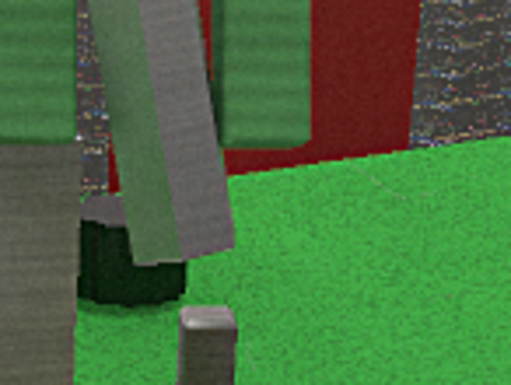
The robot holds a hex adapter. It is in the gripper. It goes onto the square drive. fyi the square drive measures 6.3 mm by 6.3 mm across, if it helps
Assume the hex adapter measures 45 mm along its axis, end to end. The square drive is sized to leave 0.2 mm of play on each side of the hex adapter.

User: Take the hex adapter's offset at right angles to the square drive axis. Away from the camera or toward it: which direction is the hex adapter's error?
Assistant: Away from the camera.
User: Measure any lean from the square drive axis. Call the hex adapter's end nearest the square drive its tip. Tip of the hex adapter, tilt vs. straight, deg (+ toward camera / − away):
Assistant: 8°
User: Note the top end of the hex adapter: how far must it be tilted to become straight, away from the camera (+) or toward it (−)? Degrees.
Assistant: -8°
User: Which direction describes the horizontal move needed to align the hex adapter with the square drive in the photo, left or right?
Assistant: Right
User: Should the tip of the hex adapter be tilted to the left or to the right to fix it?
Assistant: The tip should be tilted to the left.
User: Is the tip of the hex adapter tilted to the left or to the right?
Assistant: The tip is tilted to the right.
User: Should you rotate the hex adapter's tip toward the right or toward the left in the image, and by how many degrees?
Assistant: Toward the left, 13°
